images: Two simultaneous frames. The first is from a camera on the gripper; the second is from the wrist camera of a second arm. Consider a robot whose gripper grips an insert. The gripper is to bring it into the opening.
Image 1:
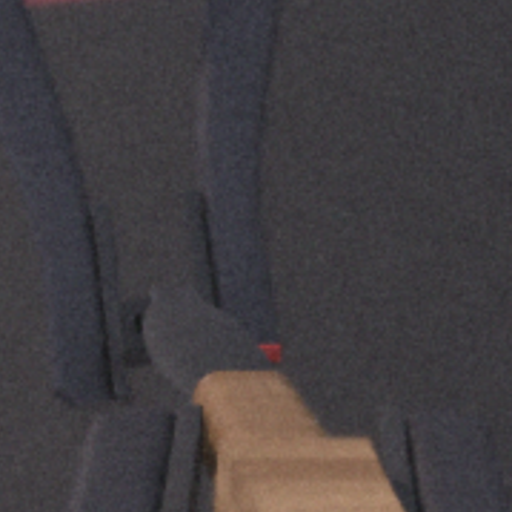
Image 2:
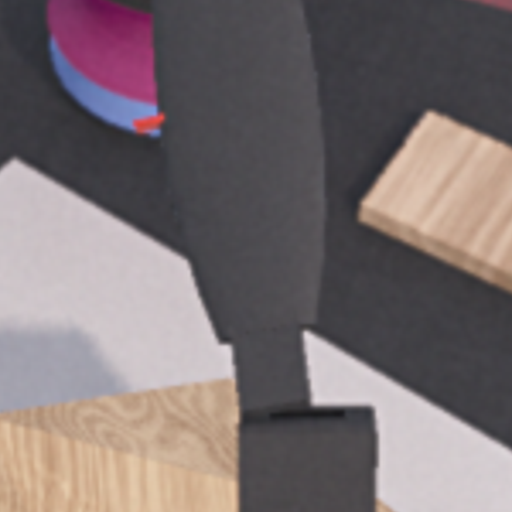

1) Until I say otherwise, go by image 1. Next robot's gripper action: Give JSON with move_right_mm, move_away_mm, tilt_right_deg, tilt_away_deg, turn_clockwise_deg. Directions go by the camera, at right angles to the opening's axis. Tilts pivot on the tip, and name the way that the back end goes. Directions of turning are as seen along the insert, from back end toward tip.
{"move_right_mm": -2.0, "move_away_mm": -2.1, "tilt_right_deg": -5, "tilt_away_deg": 33, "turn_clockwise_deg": -10}
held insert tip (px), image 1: (172, 293)
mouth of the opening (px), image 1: (157, 320)
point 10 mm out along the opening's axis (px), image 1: (150, 293)
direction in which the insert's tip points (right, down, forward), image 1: [-0.21, -0.16, 0.96]
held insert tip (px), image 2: (276, 408)
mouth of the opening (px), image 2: (307, 414)
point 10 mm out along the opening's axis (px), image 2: (307, 253)
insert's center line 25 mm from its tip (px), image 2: (228, 39)
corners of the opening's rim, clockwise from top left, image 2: (269, 410), (345, 410), (345, 418), (269, 418)
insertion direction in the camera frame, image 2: [0.00, 0.97, 0.22]
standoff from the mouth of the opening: 1.0 mm
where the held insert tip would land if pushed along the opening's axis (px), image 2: (276, 424)
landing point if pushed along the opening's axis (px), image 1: (172, 296)
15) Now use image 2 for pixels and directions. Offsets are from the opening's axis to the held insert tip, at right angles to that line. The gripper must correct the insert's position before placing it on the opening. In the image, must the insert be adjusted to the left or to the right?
To the right
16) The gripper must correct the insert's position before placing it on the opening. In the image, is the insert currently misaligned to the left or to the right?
To the left
